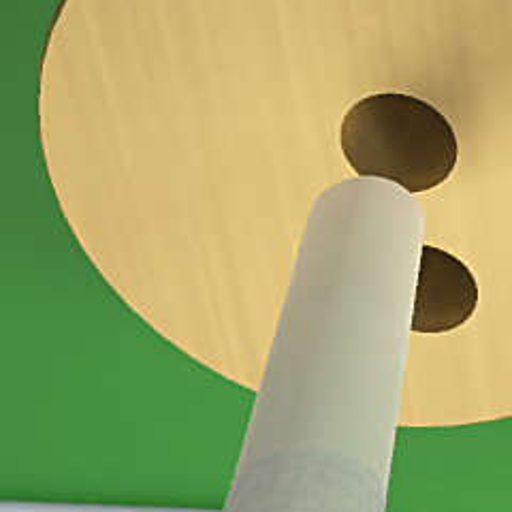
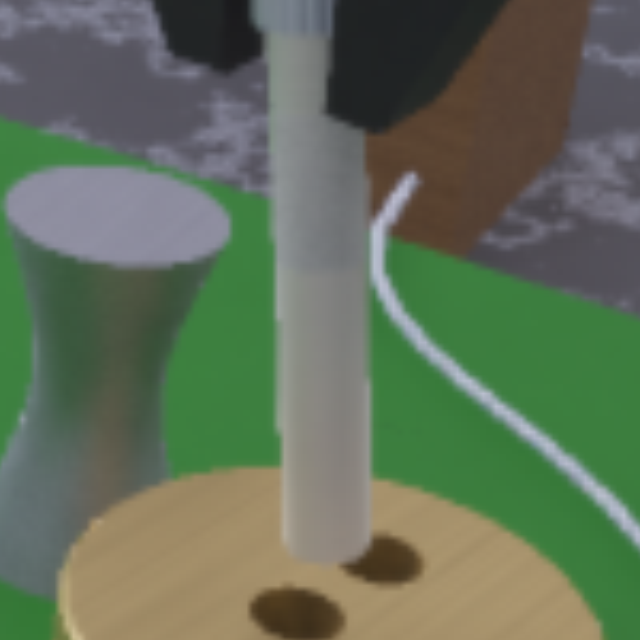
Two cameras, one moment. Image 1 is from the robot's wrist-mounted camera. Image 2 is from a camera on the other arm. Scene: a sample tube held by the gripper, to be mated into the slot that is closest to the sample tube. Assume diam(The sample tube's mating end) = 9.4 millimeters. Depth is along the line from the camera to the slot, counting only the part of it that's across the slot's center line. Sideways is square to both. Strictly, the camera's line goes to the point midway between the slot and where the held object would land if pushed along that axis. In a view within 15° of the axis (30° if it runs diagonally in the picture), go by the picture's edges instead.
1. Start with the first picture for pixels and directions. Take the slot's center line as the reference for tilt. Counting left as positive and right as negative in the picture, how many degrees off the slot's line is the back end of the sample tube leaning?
-10°
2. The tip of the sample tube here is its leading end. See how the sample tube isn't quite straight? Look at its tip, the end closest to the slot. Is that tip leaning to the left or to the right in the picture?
Left
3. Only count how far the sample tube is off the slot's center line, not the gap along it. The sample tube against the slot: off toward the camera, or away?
away
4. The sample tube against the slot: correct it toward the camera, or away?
toward the camera
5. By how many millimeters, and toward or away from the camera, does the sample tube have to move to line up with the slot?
2.5 mm toward the camera.
